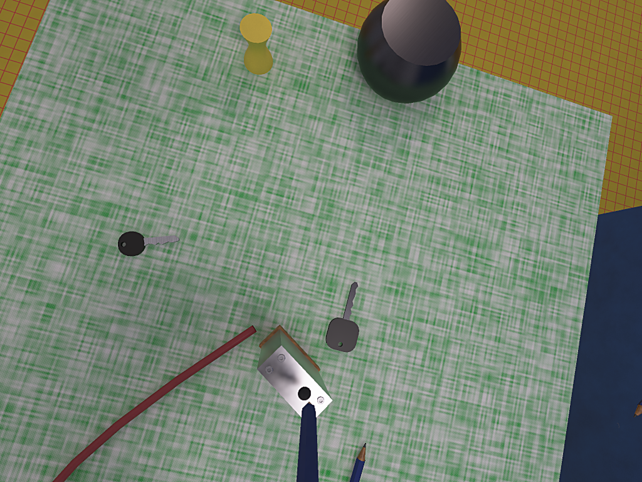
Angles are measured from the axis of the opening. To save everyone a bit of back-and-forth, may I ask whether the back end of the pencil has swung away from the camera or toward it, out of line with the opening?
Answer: Toward
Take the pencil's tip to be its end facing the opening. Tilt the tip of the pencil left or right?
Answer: Left
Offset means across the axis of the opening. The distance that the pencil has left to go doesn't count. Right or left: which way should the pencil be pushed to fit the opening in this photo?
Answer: It should be pushed to the left.
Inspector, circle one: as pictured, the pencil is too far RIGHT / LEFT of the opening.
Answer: Right
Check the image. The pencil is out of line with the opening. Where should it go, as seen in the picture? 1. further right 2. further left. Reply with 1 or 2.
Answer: 2
